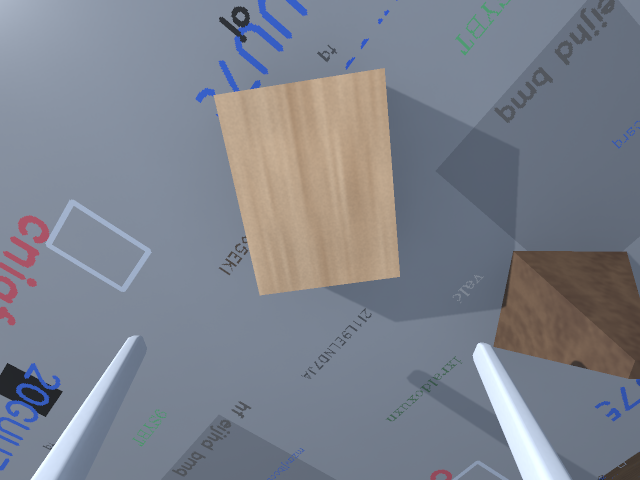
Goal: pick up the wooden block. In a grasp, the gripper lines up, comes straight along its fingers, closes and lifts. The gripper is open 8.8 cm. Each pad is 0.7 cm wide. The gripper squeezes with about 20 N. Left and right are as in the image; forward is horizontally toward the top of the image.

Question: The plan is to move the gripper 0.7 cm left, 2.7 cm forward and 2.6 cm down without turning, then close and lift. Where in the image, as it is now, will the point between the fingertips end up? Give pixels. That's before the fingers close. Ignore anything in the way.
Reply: [290, 222]

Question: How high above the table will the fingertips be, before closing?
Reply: 2.1 cm

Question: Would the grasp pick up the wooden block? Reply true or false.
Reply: true

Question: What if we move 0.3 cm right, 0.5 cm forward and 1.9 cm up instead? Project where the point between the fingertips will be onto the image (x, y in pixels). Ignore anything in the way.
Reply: [323, 382]

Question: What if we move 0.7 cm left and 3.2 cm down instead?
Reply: [293, 289]

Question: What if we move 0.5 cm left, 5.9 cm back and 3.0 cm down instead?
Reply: [300, 421]

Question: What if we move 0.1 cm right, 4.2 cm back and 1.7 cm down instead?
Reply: [314, 416]

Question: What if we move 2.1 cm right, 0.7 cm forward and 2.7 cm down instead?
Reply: [375, 277]

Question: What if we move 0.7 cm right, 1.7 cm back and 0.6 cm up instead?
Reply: [336, 415]

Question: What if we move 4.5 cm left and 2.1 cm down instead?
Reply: [173, 306]
